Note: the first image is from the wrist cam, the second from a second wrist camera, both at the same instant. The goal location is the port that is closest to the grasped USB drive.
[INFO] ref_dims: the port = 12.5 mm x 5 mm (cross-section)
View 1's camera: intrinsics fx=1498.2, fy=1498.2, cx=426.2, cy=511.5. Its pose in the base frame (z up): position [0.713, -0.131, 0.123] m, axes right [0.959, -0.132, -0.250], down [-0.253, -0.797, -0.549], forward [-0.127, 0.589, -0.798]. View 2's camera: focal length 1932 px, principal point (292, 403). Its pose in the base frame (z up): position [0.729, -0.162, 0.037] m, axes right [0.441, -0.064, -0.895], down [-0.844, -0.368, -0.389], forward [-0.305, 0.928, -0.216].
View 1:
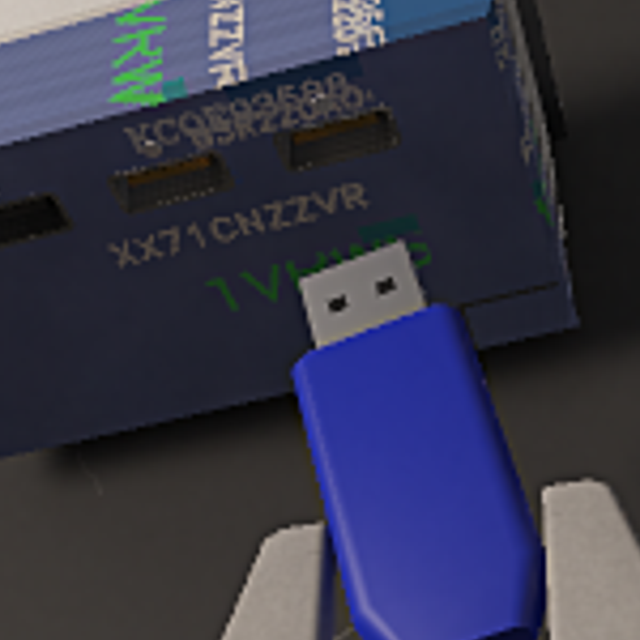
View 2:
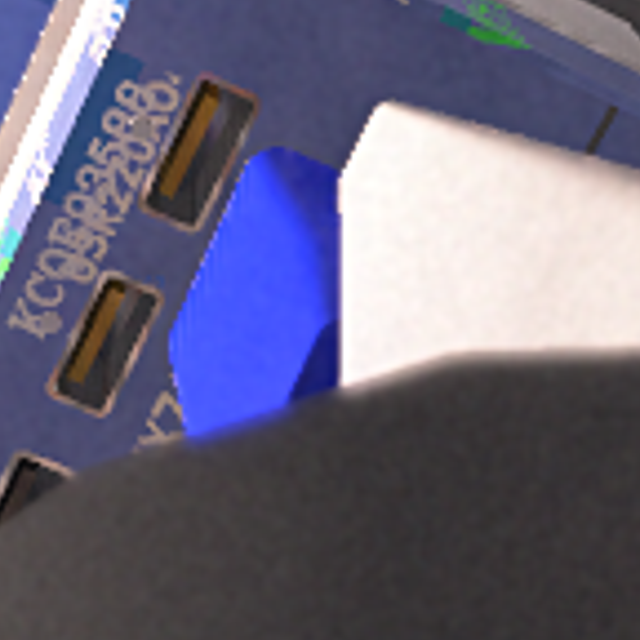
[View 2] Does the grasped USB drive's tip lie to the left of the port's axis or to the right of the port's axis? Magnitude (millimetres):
right, 3.7 mm
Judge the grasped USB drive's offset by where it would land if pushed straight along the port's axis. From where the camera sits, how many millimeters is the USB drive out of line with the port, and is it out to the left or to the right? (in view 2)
3.7 mm, to the right
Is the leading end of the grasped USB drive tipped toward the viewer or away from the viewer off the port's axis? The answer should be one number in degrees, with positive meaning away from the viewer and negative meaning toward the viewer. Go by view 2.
8
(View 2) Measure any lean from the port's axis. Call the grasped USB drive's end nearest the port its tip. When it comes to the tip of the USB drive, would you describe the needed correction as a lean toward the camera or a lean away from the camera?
Toward
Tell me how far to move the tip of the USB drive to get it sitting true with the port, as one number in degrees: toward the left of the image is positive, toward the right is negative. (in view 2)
-4°
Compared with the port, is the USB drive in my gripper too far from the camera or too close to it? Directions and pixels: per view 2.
It's too far from the camera.
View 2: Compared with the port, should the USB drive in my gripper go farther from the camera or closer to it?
It should go closer to the camera.
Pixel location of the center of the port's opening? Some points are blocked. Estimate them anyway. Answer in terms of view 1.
(337, 139)
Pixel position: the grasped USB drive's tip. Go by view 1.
(357, 272)
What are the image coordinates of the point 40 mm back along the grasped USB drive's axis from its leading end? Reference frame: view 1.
(445, 572)
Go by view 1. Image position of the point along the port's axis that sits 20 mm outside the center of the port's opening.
(345, 269)
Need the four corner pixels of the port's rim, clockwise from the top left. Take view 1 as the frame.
(276, 137), (385, 108), (397, 142), (291, 169)
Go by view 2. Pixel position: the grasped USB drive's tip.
(244, 236)
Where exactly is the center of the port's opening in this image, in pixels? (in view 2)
(198, 154)
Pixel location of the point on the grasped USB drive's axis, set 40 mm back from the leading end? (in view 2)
(306, 376)
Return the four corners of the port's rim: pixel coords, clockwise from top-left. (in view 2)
(203, 78), (255, 102), (193, 227), (141, 204)
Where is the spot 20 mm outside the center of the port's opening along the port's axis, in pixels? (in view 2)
(196, 232)
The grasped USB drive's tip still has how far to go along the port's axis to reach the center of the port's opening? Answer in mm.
16.8 mm
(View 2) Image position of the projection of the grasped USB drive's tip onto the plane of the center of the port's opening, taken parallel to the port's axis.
(241, 171)
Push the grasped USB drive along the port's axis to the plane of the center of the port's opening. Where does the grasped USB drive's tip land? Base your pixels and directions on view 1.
(350, 165)
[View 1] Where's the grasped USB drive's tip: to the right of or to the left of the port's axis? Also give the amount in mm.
right, 1.2 mm
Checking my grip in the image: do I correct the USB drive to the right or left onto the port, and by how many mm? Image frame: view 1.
Left, 1.2 mm
